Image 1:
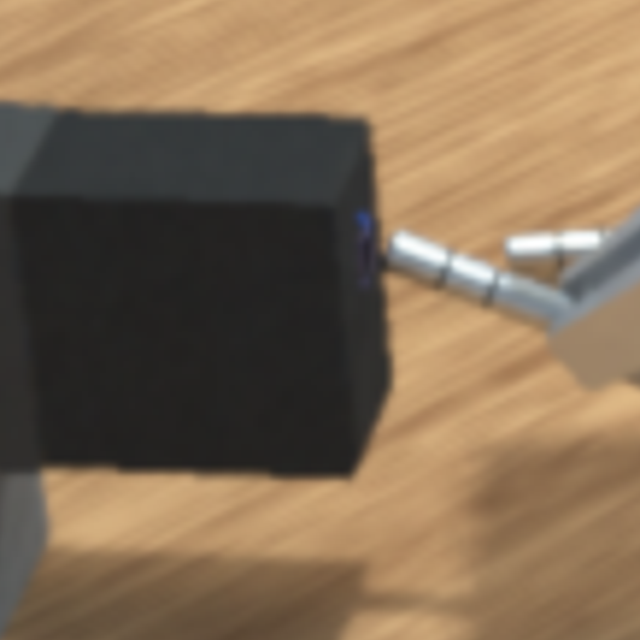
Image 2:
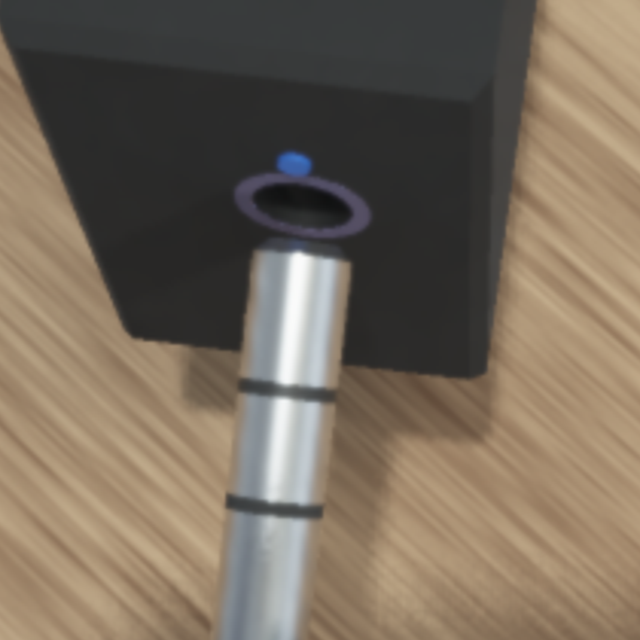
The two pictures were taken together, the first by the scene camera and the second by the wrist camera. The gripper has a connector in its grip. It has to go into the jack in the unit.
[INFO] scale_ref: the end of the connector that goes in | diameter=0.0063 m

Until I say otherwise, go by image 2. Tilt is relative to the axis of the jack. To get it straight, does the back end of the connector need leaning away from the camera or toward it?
Toward the camera
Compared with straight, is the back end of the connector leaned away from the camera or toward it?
Away from the camera
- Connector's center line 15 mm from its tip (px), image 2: (278, 474)
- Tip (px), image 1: (386, 248)
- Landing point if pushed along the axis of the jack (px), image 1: (365, 247)
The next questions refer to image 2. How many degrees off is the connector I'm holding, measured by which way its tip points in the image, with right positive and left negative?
-3°
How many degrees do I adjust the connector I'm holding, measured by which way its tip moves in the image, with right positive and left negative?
3°
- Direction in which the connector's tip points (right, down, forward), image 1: [-0.93, -0.36, -0.05]
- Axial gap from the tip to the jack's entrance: 3.2 mm
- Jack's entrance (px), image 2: (302, 206)
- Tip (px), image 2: (304, 242)
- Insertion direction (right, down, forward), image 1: [-0.98, -0.06, 0.18]
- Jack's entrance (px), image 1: (365, 258)
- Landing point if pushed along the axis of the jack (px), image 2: (311, 197)
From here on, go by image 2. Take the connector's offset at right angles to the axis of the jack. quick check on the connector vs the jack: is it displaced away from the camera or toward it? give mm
toward the camera, 1.6 mm
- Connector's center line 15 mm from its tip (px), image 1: (479, 284)
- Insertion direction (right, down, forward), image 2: [0.12, -0.96, 0.27]
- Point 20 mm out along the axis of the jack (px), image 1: (495, 262)
